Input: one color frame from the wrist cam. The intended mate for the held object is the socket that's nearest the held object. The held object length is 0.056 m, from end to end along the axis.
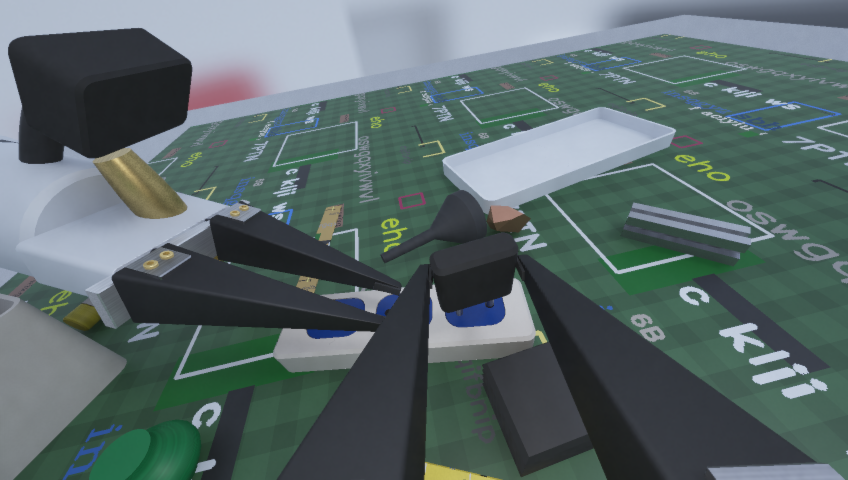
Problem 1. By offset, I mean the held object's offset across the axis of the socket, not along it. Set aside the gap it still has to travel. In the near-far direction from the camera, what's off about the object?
It's too near the camera.
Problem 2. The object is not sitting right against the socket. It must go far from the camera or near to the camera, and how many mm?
Far from the camera, by 5.3 mm.
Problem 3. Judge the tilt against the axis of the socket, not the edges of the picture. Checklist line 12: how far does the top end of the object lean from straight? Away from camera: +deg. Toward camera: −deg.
-8°
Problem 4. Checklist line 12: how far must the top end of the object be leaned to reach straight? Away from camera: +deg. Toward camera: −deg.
8°
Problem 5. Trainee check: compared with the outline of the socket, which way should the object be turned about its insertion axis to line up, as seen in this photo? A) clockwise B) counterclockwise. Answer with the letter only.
A
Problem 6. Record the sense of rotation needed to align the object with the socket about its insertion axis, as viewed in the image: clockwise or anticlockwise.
clockwise
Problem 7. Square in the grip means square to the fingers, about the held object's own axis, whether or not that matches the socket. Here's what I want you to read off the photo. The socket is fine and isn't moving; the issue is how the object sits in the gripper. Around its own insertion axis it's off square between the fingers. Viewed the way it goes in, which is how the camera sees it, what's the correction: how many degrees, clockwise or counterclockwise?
13 degrees clockwise
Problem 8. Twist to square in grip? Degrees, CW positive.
+13°
